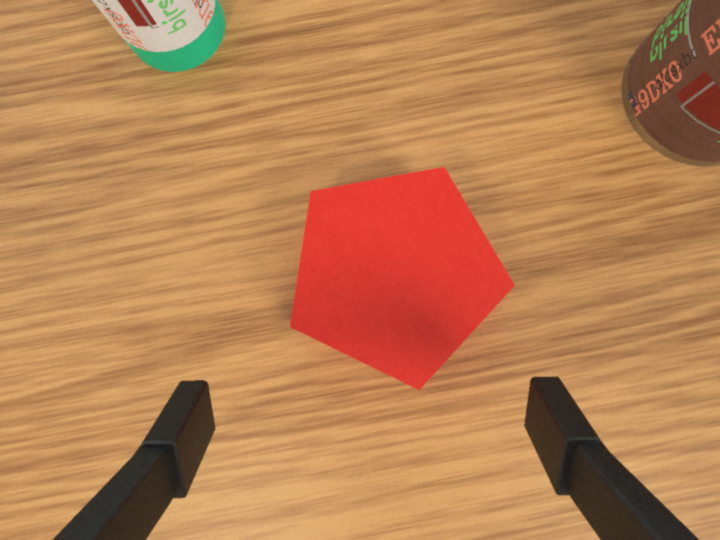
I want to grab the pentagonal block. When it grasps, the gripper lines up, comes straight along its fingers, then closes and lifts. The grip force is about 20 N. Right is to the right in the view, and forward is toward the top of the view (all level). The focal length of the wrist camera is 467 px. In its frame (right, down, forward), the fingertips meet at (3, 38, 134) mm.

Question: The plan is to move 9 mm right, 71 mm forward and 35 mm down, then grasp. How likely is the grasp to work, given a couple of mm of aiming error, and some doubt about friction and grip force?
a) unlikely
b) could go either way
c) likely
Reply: b

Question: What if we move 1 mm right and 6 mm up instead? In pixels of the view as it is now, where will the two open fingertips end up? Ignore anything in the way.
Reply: (208, 408) and (537, 405)

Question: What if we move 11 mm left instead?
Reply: (174, 405) and (488, 402)

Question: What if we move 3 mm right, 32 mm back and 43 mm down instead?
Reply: (256, 477) and (500, 475)
